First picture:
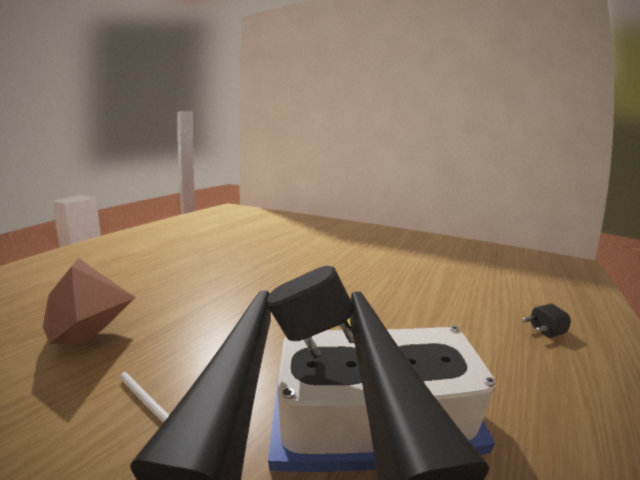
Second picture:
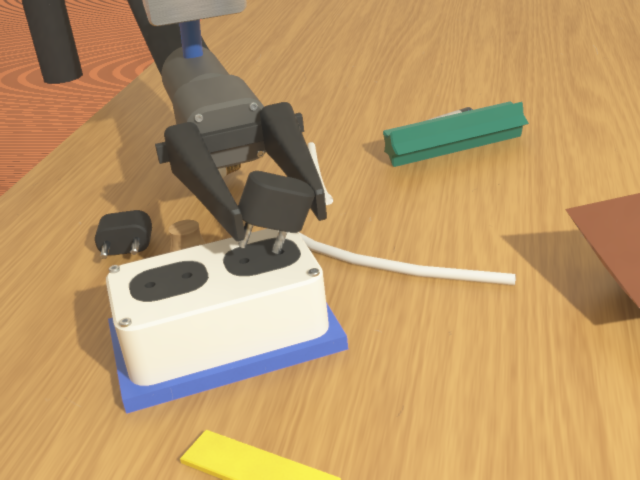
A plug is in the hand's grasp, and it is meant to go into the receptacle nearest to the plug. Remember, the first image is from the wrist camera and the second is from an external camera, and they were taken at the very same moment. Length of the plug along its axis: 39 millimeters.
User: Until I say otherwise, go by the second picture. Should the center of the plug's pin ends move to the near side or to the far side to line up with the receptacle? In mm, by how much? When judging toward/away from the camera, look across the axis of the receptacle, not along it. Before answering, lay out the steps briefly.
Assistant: The second picture: leading end at (258, 249), receptacle at (261, 256)
The first picture: leading end at (335, 348), receptacle at (331, 364)
Let g be the gap along the axis, d the offset away from the second picture's camera, and s the offset to the right in the second picture
s ≈ -0.9 mm
In the second picture it looks 3.7 mm out along the axis: 0.85 g + 0.52 d = 3.7
In the first picture it looks 7.9 mm out along the axis: 0.8 g - 0.6 d + 0.06 s = 7.9
Solving: g = 6.9 mm, d = -4.1 mm
So: Far side, 4.1 mm
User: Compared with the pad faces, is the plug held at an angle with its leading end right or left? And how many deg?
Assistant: Left, 27°
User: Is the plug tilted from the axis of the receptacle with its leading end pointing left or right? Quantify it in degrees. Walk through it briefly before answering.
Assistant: Leading end at (258, 249)
30 mm back along its center line: (277, 197)
If it were straight, that would be at (250, 198)
The difference has a component of 26.7 px right
At about 2.01 px/mm, that's 26.7 / 2.01 = 13.3 mm
Its top leans asin(13.3 / 30) = 26° that way, so its leading end points left
So: Left, 26°
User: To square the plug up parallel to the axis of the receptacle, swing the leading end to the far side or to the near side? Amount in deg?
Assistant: Far side, 4°
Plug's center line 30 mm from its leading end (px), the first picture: (308, 299)
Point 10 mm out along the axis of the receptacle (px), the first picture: (332, 347)
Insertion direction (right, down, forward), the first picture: [-0.02, 0.96, 0.28]
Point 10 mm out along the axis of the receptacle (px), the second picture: (259, 240)
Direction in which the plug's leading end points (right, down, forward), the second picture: [-0.34, 0.87, 0.37]
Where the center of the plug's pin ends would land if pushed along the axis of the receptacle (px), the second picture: (260, 260)
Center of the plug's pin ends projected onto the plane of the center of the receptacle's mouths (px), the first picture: (334, 359)
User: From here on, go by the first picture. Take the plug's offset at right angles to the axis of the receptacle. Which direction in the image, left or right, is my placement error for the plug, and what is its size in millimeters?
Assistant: Right, 1.3 mm
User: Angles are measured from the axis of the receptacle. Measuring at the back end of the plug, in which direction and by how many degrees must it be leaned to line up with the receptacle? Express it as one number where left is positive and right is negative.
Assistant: -27°
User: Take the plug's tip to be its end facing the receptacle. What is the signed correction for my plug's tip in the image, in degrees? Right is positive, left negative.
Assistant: -27°
